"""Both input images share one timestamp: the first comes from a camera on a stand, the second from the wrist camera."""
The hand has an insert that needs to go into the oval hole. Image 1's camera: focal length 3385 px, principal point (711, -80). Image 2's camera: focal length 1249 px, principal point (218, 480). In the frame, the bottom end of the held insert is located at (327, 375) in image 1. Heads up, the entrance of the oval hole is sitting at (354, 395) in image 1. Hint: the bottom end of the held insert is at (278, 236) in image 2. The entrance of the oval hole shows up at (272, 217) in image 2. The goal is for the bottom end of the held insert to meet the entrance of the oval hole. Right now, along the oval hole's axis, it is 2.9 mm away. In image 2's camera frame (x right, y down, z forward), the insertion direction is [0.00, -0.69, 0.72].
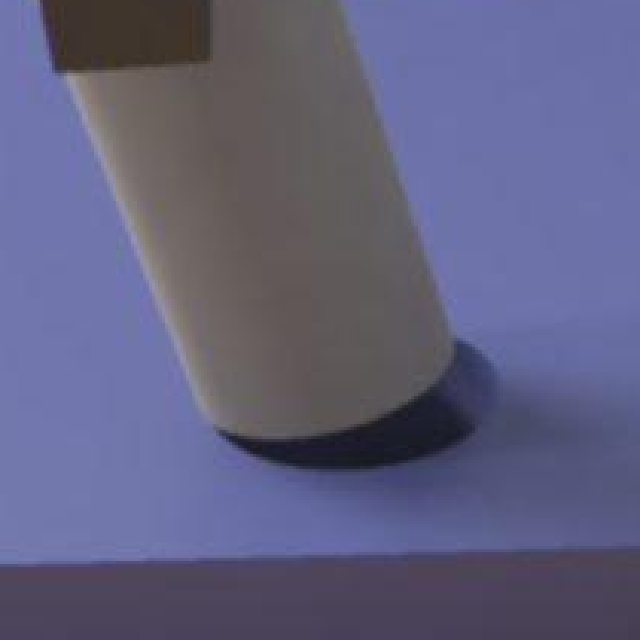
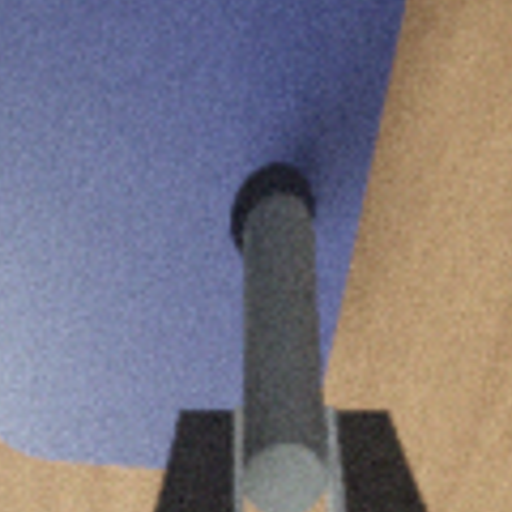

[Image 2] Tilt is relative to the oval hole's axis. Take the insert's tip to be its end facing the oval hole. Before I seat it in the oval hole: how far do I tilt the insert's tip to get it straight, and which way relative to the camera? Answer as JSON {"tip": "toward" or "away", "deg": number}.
{"tip": "away", "deg": 8.0}

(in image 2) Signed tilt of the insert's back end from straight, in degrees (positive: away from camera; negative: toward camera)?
+8.0°

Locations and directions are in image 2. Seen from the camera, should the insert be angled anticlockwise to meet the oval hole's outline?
No

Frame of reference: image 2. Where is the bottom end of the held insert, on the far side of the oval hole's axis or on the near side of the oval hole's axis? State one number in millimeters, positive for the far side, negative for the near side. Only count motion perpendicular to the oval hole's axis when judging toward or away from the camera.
1

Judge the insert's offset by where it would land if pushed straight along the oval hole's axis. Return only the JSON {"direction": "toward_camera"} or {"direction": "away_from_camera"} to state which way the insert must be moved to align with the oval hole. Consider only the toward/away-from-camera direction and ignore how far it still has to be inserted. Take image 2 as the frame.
{"direction": "toward_camera"}

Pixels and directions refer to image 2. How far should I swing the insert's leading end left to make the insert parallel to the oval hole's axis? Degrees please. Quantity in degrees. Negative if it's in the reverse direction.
1.2

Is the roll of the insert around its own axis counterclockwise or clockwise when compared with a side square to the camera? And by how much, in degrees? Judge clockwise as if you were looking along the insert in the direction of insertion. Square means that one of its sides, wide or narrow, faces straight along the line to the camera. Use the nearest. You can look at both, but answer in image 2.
clockwise, 3.3 degrees

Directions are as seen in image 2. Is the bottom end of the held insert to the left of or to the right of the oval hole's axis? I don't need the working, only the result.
right
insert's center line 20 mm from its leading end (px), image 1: (240, 136)
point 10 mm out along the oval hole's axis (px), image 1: (336, 279)
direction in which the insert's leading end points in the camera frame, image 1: [0.18, 0.77, 0.61]
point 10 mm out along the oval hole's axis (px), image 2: (274, 255)
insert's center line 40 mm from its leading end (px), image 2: (284, 445)
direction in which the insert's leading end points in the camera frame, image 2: [0.01, -0.79, 0.62]
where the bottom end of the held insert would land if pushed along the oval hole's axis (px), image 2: (278, 225)
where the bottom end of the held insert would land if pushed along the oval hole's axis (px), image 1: (333, 408)
